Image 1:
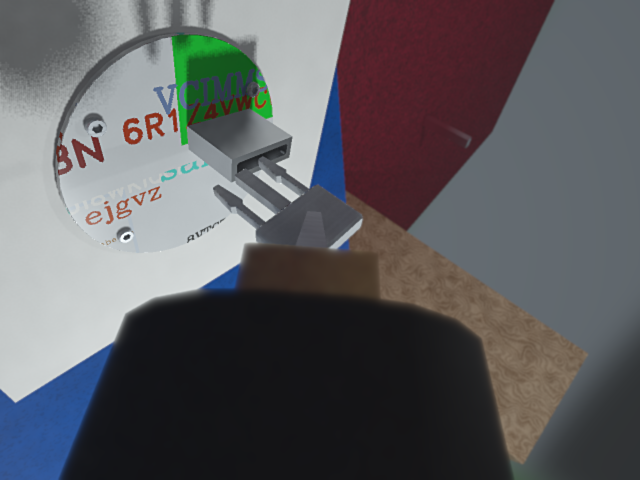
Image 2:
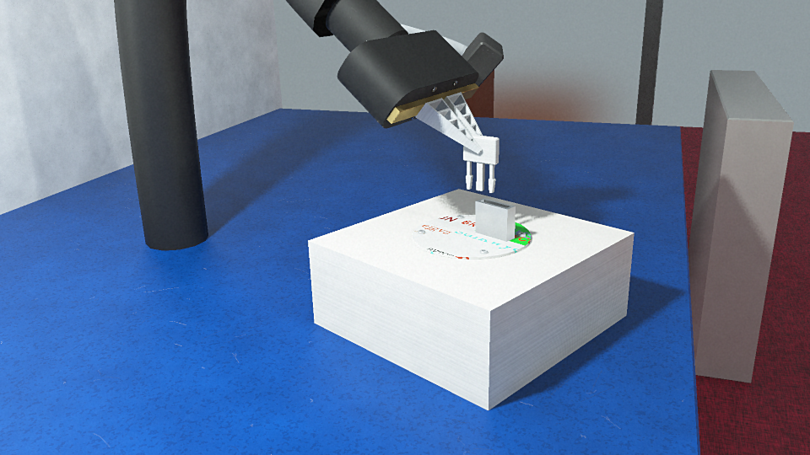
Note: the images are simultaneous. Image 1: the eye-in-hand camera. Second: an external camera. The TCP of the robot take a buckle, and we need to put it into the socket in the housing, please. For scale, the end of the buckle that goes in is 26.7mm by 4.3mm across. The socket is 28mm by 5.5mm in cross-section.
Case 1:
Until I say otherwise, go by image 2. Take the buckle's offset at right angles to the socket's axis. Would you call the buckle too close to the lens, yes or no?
No
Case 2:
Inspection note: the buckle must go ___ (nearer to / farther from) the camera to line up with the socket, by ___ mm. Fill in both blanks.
Nearer to, 14 mm
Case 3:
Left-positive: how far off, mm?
13 mm
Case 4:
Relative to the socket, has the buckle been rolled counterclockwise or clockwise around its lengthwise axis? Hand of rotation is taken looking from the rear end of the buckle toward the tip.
counterclockwise
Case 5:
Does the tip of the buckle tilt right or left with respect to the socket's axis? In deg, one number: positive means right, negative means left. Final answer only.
0
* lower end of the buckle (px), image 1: (239, 175)
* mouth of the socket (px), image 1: (263, 158)
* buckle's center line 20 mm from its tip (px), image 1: (277, 203)
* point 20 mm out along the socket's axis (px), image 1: (297, 182)
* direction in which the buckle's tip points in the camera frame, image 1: [-0.74, -0.57, 0.36]
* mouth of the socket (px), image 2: (495, 203)
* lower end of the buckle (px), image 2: (480, 190)
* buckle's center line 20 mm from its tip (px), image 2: (480, 167)
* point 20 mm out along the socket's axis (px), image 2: (495, 180)
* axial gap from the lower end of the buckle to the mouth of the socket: 7 mm
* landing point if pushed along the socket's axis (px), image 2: (480, 198)
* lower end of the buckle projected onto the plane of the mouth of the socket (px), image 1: (227, 166)
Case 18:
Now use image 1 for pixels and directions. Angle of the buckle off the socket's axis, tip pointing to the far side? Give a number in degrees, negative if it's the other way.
0
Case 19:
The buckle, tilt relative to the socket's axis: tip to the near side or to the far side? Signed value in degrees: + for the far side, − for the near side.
0
